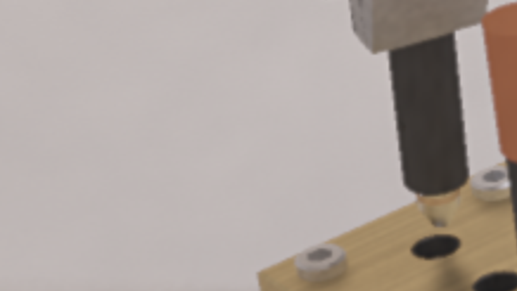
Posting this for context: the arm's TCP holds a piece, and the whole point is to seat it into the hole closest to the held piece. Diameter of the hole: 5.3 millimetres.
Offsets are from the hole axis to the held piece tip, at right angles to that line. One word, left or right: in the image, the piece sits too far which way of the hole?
right
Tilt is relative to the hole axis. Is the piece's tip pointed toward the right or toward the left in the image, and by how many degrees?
Toward the left, 2°
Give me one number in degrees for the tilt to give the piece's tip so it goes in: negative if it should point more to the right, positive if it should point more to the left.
-2°
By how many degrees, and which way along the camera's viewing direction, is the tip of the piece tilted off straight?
5° away from the camera
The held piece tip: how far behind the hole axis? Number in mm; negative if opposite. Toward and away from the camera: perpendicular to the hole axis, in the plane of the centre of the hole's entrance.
0.6
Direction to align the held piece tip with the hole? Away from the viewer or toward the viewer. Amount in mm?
toward, 0.6 mm
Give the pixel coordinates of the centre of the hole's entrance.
[436, 246]
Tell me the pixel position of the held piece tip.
[441, 222]
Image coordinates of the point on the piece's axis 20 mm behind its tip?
[425, 78]
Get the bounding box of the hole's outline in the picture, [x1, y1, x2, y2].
[413, 235, 458, 258]
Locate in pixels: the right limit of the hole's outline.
[458, 242]
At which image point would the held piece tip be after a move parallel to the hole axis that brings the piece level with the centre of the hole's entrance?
[444, 243]
